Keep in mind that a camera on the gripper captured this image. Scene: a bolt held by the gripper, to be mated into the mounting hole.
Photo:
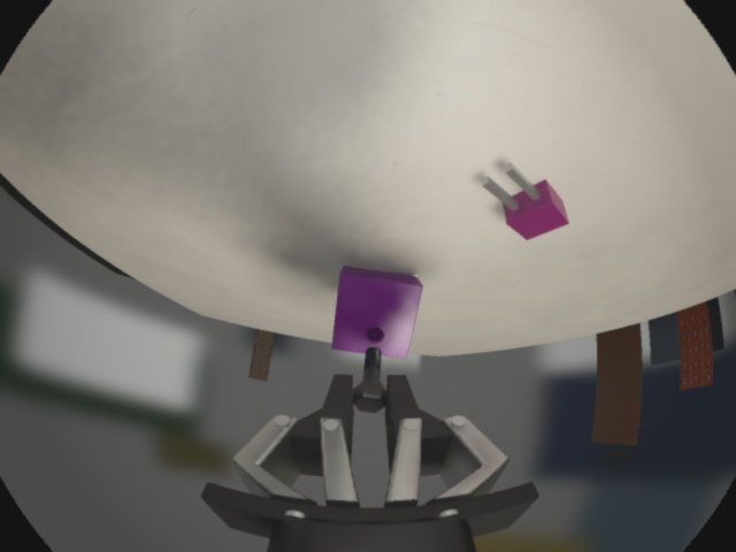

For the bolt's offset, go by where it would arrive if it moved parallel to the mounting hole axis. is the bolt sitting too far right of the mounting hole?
no

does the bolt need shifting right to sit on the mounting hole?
yes

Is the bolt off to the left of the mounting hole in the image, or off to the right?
It's off to the left.

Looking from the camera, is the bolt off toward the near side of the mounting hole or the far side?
Far side

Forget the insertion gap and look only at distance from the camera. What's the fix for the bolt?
Move it toward the camera.

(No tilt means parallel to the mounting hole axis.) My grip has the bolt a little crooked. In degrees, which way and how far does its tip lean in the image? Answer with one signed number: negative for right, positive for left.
-4°

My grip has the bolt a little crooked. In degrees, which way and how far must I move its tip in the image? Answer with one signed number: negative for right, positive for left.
4°

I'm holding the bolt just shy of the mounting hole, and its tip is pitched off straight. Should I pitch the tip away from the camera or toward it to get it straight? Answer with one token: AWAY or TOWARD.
AWAY

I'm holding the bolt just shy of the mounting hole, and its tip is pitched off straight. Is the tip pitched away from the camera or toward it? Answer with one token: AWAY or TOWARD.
TOWARD

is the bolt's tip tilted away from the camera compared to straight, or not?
no
